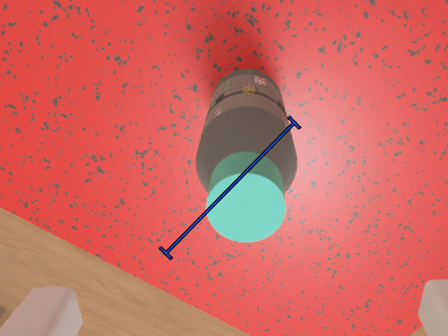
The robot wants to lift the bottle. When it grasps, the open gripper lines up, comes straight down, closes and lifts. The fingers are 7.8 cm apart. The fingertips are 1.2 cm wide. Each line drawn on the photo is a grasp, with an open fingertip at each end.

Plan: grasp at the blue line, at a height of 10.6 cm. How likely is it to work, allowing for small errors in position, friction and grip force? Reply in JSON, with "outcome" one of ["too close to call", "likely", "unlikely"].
{"outcome": "likely"}
